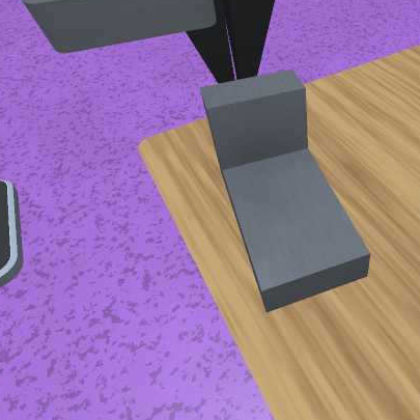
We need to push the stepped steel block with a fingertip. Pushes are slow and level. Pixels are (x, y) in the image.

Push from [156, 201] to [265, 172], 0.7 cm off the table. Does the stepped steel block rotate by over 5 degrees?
Yes
